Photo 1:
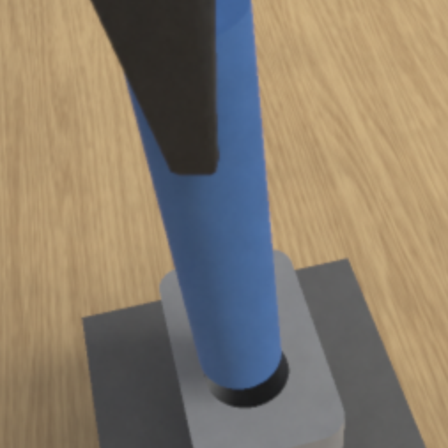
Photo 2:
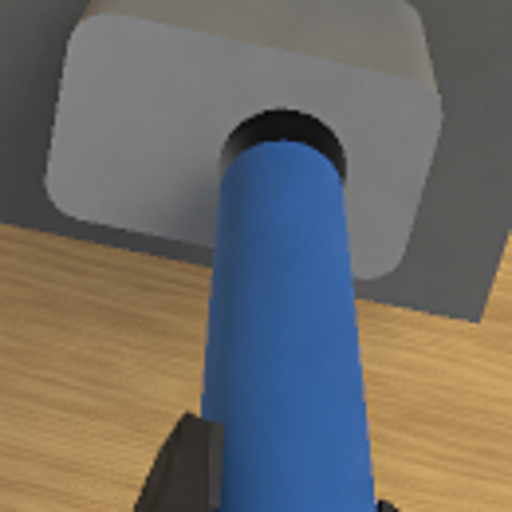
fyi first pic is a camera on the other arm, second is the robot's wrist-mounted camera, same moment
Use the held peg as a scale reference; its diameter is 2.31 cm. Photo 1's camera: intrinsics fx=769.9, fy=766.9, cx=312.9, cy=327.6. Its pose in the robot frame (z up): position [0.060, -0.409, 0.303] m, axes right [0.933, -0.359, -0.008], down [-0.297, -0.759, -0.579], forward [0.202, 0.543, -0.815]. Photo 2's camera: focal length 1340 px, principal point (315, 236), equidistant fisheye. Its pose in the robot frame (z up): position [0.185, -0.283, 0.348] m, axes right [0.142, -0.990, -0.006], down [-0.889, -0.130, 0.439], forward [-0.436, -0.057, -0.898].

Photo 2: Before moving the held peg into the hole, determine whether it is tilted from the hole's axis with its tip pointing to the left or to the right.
Left

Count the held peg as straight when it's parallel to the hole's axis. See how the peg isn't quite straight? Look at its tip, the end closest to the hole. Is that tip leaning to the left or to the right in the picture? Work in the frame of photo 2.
Left

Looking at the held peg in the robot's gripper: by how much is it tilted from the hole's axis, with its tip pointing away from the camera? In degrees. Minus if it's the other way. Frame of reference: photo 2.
-1
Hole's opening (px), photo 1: (247, 371)
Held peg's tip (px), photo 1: (240, 352)
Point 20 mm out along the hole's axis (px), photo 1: (241, 332)
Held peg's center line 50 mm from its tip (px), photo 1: (220, 237)
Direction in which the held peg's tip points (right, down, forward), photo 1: [0.01, 0.55, 0.84]
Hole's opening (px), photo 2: (282, 169)
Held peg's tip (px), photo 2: (281, 198)
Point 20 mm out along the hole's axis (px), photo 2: (279, 213)
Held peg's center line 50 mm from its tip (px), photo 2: (282, 340)
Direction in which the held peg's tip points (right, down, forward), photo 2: [-0.03, -0.46, 0.89]
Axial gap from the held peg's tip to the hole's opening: 10.8 mm
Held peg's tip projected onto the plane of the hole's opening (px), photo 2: (282, 174)
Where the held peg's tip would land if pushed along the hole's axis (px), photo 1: (243, 373)

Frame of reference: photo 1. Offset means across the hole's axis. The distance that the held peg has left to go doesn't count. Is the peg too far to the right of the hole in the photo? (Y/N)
N

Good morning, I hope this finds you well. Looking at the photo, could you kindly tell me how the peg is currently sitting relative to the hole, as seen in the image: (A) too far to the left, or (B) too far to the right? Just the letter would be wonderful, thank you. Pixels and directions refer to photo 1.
A
